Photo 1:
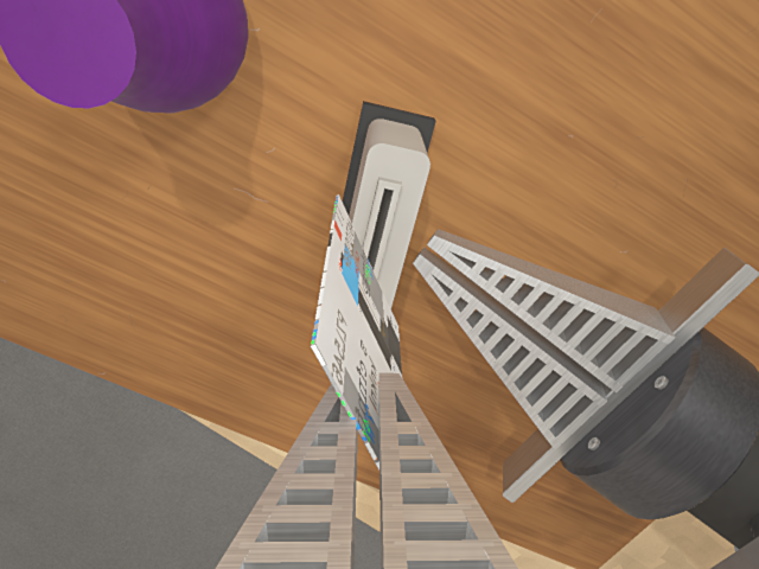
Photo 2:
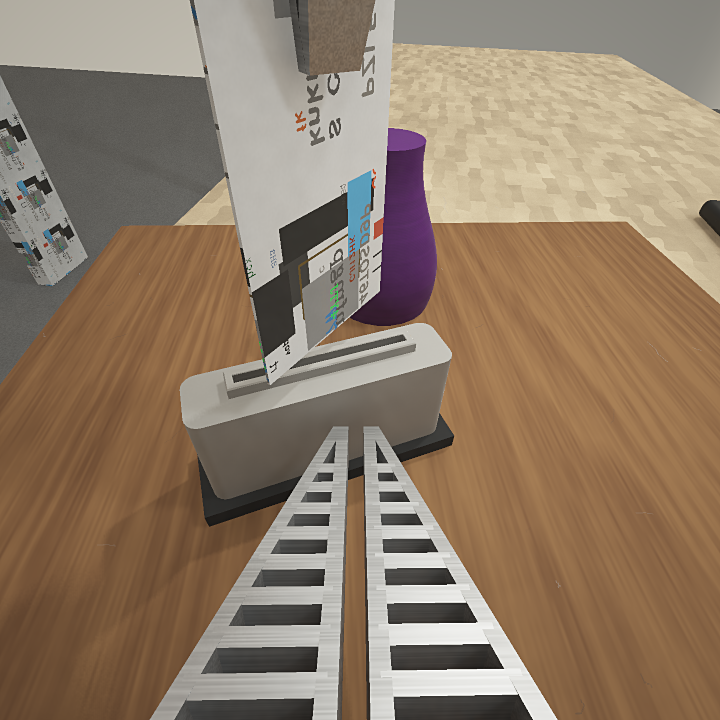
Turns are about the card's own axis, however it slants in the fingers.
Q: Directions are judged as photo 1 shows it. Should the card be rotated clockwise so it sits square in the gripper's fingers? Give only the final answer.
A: yes
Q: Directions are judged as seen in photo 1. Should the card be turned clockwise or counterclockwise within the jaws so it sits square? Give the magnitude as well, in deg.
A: clockwise, 22°
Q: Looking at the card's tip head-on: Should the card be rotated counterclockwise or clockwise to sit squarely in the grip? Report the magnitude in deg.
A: counterclockwise, 22°
